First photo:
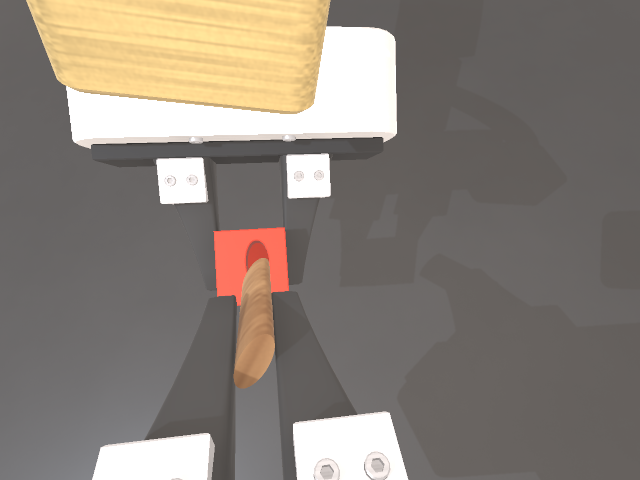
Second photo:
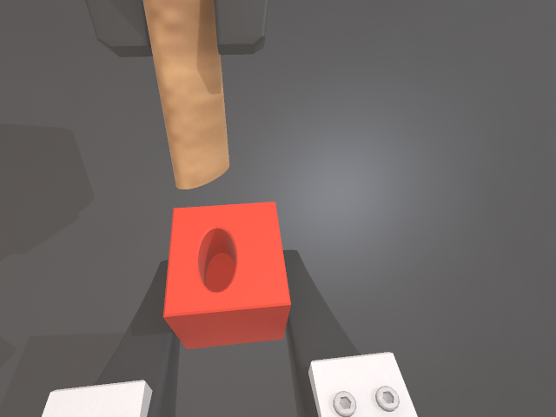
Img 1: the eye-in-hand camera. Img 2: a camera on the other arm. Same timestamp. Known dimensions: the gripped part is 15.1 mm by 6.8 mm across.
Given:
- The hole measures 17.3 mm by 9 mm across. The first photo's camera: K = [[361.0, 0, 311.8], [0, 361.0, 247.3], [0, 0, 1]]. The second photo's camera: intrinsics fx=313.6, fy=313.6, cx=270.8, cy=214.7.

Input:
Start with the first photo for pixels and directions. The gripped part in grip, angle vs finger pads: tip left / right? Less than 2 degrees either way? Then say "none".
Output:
none
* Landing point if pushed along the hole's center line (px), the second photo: (217, 237)
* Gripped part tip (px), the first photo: (255, 277)
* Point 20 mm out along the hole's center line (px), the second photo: (205, 205)
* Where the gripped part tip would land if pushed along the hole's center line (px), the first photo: (258, 276)

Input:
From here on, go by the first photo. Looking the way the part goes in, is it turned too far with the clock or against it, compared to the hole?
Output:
With it

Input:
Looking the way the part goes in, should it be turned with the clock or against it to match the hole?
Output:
Against it
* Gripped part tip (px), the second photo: (204, 173)

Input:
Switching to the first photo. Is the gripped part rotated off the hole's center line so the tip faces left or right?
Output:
Left

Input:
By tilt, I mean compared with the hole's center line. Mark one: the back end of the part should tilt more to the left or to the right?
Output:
left
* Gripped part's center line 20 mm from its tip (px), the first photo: (255, 309)

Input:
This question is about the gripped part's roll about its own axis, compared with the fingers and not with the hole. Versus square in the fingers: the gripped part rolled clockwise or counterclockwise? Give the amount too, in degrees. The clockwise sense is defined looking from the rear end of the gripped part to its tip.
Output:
28 degrees clockwise
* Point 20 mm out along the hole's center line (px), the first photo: (255, 261)

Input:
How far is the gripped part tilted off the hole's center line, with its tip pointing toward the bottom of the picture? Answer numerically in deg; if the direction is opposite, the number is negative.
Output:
-24

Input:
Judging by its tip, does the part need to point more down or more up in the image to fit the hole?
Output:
down
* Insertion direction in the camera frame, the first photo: [-0.12, 0.06, 0.99]
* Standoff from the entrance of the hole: 22.8 mm
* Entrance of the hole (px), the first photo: (257, 262)
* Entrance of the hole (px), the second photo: (216, 257)

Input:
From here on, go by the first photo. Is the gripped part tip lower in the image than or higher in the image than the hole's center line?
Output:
Lower

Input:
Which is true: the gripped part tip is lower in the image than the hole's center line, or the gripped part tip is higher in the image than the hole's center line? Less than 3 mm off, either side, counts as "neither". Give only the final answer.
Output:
Lower
